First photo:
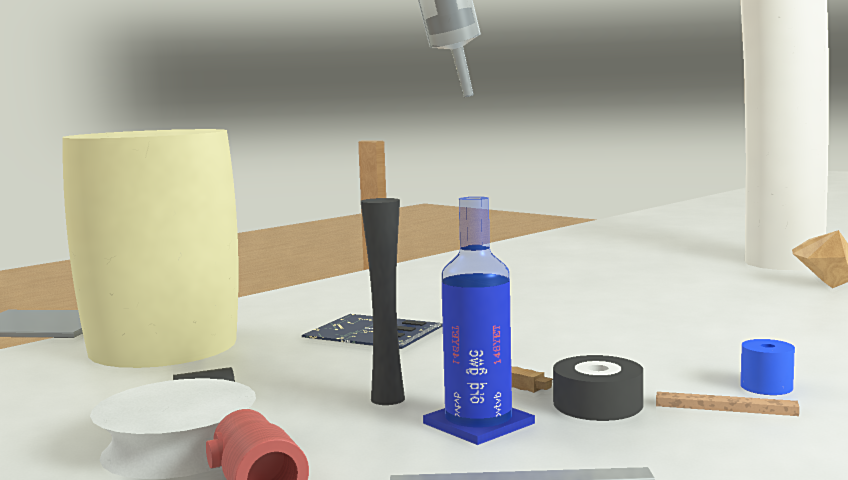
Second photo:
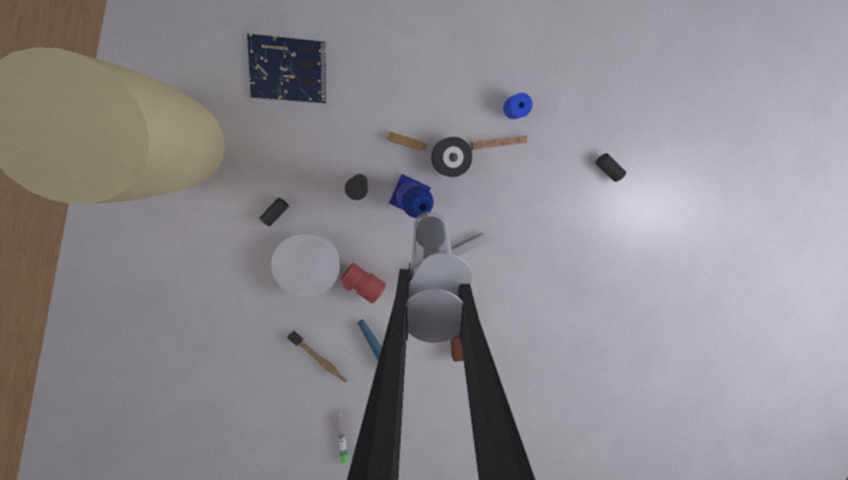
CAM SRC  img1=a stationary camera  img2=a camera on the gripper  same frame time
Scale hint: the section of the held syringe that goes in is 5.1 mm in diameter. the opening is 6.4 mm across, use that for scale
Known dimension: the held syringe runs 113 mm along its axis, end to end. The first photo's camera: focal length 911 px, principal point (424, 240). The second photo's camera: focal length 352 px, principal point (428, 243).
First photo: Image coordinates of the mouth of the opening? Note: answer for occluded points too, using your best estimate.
(473, 198)
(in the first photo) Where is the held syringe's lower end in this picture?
(468, 95)
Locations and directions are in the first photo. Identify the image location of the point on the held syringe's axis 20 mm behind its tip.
(457, 48)
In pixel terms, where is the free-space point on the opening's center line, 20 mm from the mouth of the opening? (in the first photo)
(472, 150)
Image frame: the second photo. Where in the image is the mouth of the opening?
(423, 207)
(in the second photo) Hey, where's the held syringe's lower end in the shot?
(429, 213)
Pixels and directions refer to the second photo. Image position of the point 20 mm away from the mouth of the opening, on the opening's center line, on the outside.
(426, 210)
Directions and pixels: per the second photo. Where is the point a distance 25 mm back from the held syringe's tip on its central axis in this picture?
(430, 228)
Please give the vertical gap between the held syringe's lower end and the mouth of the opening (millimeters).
42.8 mm
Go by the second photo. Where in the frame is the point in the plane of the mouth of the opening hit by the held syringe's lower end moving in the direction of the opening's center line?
(421, 206)
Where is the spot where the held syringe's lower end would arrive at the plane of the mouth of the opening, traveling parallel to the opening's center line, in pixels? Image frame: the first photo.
(471, 197)
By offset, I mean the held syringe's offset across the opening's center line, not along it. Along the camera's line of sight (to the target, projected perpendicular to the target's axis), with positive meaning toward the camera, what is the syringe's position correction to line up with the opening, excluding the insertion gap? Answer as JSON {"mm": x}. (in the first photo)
{"mm": 1.3}
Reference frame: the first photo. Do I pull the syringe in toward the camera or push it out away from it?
Pull it in toward the camera, 1.3 mm.
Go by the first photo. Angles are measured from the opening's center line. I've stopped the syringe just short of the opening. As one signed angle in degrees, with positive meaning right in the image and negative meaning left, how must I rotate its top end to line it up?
12°
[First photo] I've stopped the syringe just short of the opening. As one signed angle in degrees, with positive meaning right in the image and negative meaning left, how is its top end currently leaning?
-12°
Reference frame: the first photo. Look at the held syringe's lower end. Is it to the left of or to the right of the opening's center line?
Left
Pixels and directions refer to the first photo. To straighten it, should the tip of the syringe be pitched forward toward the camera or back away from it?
The tip should be pitched forward toward the camera.
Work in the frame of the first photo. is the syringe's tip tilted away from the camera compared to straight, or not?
yes
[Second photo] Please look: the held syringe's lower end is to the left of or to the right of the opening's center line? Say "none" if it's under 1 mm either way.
Left
